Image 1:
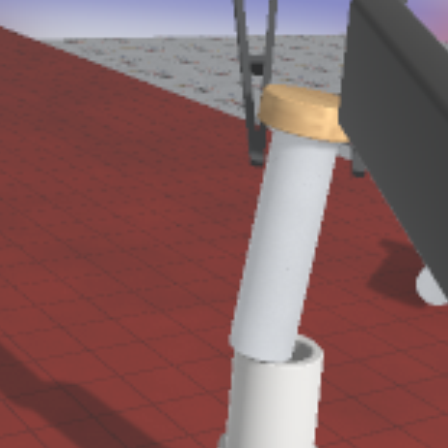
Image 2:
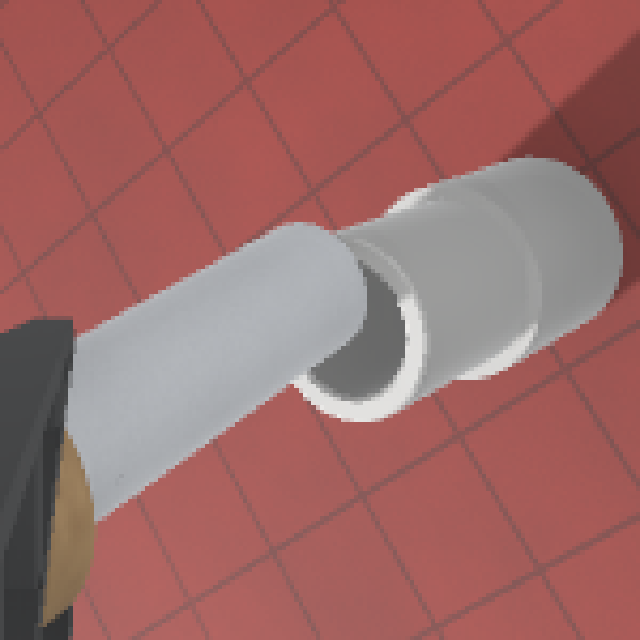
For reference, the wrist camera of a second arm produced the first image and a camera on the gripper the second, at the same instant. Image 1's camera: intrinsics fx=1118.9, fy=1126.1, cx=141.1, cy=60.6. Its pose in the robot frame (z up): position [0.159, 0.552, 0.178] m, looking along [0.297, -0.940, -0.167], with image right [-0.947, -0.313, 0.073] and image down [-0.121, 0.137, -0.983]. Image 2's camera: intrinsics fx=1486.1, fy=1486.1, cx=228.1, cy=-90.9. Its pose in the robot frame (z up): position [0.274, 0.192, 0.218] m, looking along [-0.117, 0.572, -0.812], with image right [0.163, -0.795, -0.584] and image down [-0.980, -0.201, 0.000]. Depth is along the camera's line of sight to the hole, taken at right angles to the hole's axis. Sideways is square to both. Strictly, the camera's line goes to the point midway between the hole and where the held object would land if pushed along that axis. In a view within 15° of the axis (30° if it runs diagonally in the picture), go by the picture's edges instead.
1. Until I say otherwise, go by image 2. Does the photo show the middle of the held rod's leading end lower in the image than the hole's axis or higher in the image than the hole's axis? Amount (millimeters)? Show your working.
Leading end at (309, 286), hole at (344, 328)
Gap along the axis ≈ 1.1 mm
Pushed straight in, it lands at (314, 284)
Its miss has a component of 52.5 px up in the image
Scale that way ≈ 8.25 px/mm
Offset = 52.5 / 8.25 = 6.4 mm
So: Higher, 6.4 mm
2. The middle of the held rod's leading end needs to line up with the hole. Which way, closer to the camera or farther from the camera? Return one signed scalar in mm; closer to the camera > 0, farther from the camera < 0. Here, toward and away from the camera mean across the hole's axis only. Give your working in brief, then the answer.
Image 2: leading end at (309, 286), hole at (344, 328)
Image 1: leading end at (260, 347), hole at (279, 346)
Let g be the gap along the axis, d the offset away from image 2's camera, and s the offset downward in image 2
s ≈ -6.4 mm
In image 2 it looks 1.9 mm out along the axis: 0.57 g + 0.82 d + 0.02 s = 1.9
In image 1 it looks -0.8 mm out along the axis: 0.92 g - 0.34 d + 0.19 s = -0.8
Solving: g = 1.1 mm, d = 1.7 mm
So: 1.7
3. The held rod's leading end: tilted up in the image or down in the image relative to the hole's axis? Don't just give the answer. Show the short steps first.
Leading end at (309, 286)
30 mm back along its center line: (169, 374)
If it were straight, that would be at (162, 342)
The difference has a component of 32.1 px down in the image
At about 9.46 px/mm, that's 32.1 / 9.46 = 3.4 mm
Its rear end leans asin(3.4 / 30) = 7° that way, so its leading end points up in the image
So: Up
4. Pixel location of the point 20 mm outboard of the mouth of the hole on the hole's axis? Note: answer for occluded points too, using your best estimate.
(253, 369)
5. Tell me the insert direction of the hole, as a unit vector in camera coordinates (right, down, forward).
[0.58, 0.00, 0.81]
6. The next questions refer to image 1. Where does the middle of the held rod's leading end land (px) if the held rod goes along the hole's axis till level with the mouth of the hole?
(260, 351)
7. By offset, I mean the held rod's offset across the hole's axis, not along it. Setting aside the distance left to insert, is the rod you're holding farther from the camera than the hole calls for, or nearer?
Nearer
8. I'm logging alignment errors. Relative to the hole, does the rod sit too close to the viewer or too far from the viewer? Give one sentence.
It sits too close to the viewer.
